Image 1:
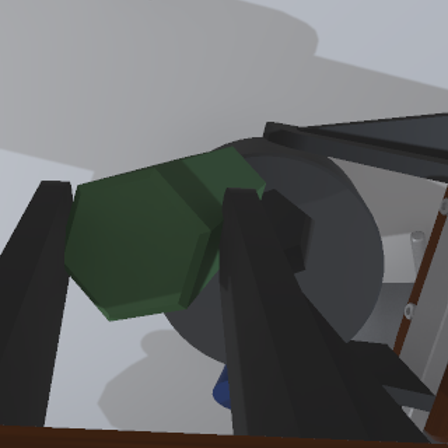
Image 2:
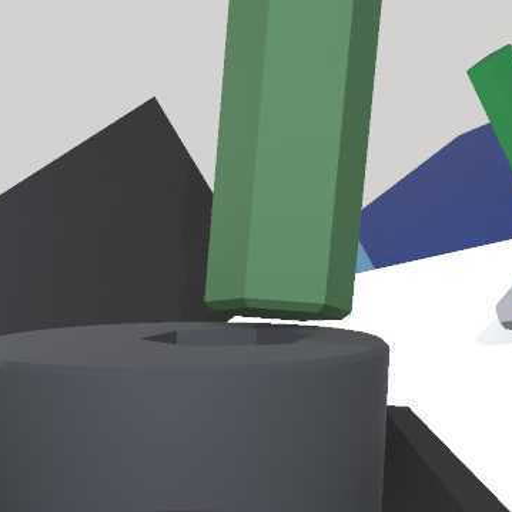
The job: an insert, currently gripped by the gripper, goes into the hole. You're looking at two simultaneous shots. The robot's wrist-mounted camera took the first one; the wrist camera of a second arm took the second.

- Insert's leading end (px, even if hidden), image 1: (218, 192)
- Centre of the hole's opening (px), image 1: (265, 238)
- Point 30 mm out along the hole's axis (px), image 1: (268, 282)
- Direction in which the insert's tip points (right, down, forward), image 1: [0.27, -0.11, 0.96]
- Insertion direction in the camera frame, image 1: [0.15, -0.23, 0.96]
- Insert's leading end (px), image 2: (277, 314)
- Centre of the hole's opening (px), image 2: (227, 336)
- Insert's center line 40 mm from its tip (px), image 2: (300, 50)
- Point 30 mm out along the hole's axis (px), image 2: (227, 105)
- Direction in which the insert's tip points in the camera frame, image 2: [-0.08, 0.99, 0.08]
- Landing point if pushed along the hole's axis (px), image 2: (276, 327)
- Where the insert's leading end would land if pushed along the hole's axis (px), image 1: (219, 190)
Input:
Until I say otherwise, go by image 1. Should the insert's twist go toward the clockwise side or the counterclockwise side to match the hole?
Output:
counterclockwise
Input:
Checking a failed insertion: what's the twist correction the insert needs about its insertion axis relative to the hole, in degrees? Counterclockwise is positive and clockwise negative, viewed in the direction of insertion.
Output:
8°
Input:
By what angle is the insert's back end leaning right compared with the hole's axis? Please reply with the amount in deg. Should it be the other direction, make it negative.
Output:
-7
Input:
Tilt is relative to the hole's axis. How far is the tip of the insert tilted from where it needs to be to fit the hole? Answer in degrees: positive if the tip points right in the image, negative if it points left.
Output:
+7°
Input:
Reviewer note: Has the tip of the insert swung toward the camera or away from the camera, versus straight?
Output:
The tip has swung 7° away from the camera.
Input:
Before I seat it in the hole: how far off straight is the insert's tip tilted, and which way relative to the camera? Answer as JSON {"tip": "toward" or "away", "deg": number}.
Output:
{"tip": "away", "deg": 7}
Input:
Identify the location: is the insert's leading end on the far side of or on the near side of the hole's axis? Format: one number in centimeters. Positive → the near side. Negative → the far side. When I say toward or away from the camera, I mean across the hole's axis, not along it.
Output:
1.1
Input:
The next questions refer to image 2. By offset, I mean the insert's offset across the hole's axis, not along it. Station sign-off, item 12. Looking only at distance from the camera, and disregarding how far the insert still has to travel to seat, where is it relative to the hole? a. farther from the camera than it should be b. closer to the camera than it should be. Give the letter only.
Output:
a
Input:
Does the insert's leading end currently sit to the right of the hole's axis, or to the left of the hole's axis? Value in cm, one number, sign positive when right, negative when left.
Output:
0.7
